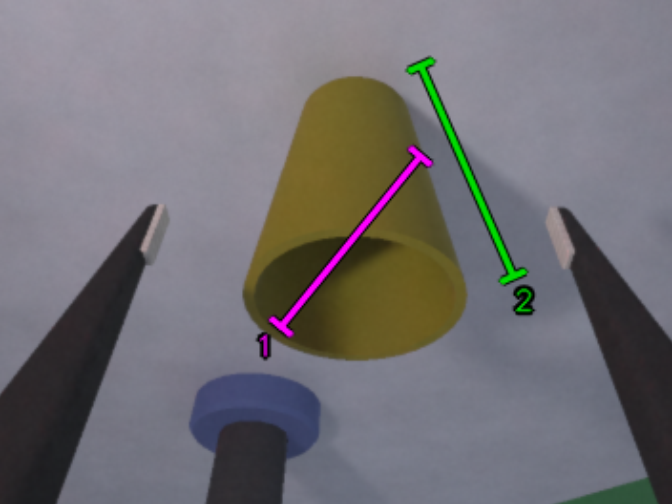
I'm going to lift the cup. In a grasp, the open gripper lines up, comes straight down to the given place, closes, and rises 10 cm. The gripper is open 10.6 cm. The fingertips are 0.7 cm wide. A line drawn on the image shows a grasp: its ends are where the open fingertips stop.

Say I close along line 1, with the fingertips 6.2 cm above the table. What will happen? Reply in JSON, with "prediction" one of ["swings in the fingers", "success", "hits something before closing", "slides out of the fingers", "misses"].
{"prediction": "success"}
